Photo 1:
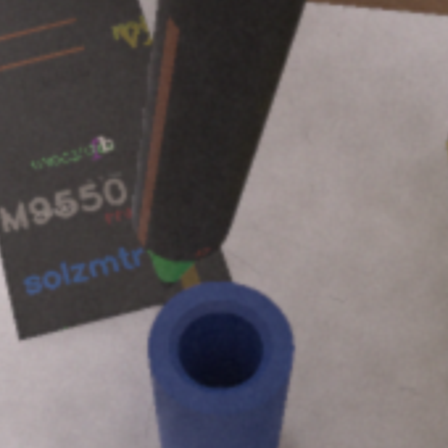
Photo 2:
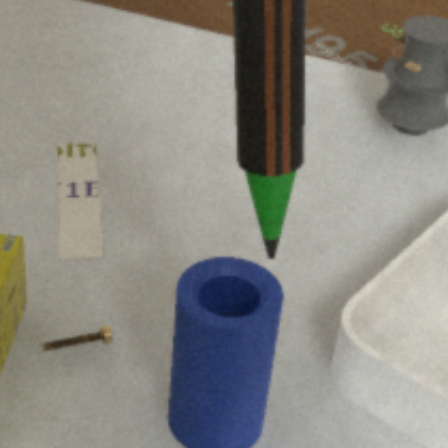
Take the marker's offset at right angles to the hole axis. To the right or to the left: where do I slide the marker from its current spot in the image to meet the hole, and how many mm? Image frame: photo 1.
To the right, 9.7 mm
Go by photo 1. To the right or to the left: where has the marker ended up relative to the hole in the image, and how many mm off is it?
To the left, 9.7 mm
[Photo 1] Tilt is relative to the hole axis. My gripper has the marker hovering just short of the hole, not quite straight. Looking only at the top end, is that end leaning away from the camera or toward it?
Toward the camera.
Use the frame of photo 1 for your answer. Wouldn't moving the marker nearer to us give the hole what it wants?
Yes
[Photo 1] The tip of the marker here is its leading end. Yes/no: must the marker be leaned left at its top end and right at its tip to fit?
yes
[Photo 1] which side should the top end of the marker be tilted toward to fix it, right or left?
left
